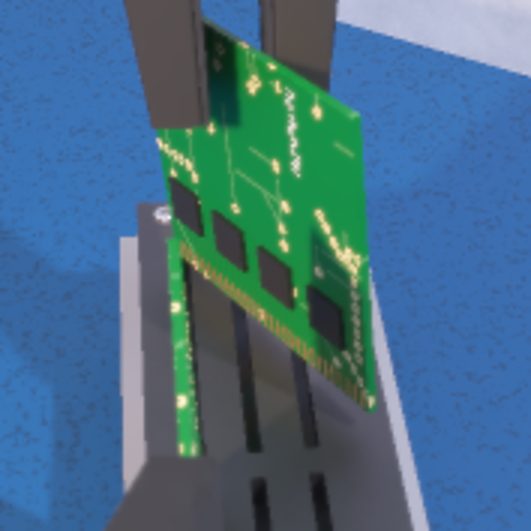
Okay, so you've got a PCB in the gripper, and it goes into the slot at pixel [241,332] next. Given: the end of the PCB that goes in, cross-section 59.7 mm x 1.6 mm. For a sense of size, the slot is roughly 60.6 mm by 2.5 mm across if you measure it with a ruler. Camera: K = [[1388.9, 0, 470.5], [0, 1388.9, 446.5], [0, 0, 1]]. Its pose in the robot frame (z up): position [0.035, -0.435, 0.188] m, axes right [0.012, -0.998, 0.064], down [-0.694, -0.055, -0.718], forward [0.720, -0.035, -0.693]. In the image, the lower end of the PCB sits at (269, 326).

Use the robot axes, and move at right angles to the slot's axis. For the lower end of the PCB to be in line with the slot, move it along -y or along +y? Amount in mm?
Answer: 5.2 mm +y

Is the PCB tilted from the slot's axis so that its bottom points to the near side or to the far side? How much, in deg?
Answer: 3° to the near side

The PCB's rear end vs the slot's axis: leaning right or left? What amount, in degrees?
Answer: 3° left

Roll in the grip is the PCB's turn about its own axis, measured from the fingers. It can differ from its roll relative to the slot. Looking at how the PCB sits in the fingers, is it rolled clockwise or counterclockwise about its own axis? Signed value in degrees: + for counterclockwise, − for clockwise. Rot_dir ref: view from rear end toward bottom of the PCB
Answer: +29

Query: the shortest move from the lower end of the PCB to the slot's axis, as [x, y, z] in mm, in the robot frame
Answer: [1.2, 5.2, 0.0]

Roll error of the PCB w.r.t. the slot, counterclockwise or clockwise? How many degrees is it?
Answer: 29° counterclockwise

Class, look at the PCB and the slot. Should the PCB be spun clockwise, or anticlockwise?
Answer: clockwise

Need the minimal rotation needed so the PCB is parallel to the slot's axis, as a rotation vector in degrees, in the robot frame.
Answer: [3, -2, 0]

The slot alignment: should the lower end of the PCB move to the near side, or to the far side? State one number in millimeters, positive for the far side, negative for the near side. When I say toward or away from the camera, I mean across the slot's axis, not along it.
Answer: +2.0
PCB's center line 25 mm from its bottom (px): (255, 201)
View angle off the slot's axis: 51°
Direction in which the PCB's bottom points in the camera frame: [0.00, 0.75, 0.67]
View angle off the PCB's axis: 54°
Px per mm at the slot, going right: 5.8
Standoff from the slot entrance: 2.8 mm
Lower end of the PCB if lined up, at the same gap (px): (240, 320)
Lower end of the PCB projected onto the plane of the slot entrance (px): (270, 338)
